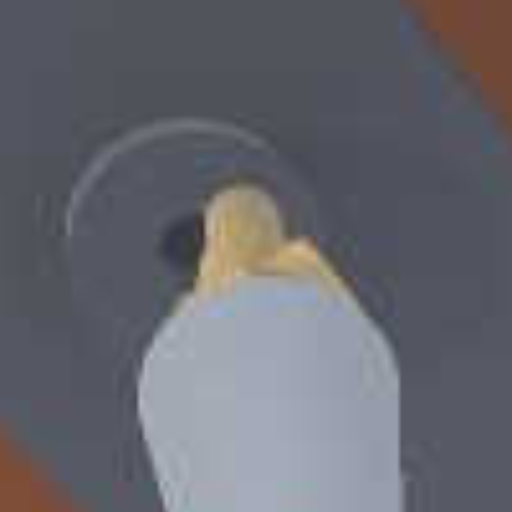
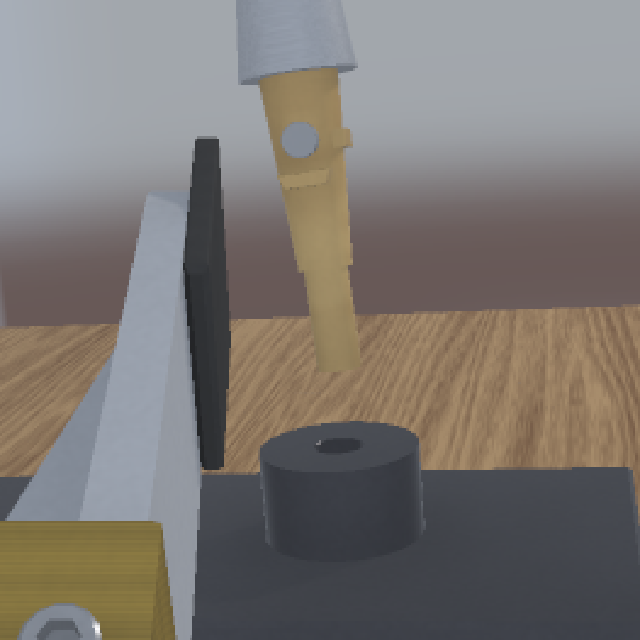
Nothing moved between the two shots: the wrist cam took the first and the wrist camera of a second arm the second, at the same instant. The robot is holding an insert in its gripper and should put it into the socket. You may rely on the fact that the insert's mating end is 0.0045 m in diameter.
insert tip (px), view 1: (242, 220)
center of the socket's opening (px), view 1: (198, 253)
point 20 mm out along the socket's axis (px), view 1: (223, 303)
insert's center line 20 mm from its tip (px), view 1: (258, 326)
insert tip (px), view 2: (340, 369)
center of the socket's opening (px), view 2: (338, 445)
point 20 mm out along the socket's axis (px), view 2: (324, 261)
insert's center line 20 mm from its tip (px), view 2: (312, 174)
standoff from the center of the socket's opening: 9.4 mm
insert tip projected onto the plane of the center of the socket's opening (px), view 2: (346, 456)
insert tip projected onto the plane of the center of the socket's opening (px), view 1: (229, 202)
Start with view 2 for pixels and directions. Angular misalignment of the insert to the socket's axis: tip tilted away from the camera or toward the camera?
toward
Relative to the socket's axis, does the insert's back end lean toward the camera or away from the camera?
away
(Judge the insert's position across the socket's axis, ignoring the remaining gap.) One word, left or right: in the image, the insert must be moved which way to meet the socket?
left
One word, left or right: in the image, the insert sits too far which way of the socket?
right
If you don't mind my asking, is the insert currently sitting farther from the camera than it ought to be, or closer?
closer
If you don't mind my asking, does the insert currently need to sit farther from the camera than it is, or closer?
farther
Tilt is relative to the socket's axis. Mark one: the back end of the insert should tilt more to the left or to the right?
right
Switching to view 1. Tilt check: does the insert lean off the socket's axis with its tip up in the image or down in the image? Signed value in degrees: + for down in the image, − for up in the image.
-9
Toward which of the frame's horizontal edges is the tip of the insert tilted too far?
Toward the top edge
